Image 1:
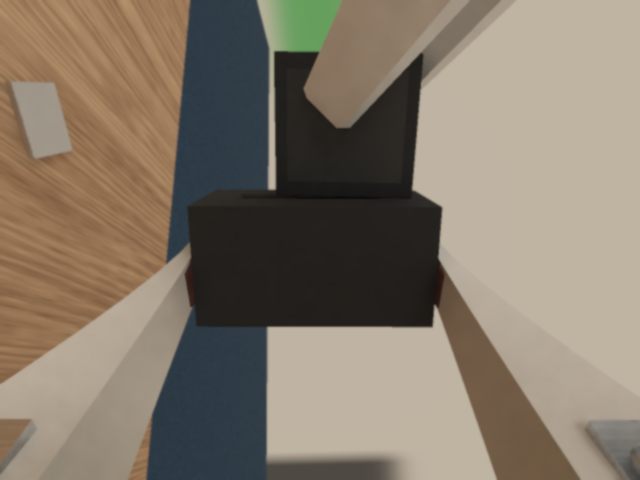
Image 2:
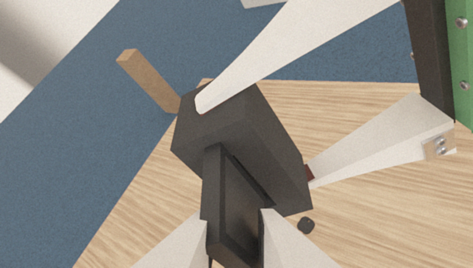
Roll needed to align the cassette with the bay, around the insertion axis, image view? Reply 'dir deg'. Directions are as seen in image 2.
ccw 2

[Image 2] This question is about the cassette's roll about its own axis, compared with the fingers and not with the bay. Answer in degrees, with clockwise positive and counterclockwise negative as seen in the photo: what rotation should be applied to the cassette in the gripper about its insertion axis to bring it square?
+28°

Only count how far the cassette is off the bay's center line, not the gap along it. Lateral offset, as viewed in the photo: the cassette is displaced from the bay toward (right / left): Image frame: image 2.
Left

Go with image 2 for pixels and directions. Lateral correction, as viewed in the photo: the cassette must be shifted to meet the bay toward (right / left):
Right

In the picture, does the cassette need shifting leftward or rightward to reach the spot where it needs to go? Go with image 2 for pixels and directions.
It needs shifting rightward.

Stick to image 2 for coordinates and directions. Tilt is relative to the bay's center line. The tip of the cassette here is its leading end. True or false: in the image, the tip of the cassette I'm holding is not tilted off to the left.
False

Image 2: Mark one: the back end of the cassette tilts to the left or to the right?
right

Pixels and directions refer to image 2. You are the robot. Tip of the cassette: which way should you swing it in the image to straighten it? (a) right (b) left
a

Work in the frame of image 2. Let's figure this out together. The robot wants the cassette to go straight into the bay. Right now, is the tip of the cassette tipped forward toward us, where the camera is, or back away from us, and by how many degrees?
Back away from us, 2 degrees.

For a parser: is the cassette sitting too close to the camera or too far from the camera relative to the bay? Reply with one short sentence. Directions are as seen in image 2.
It is too close to the camera.

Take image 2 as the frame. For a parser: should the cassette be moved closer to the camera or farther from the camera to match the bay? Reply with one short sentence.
It should be moved farther from the camera.
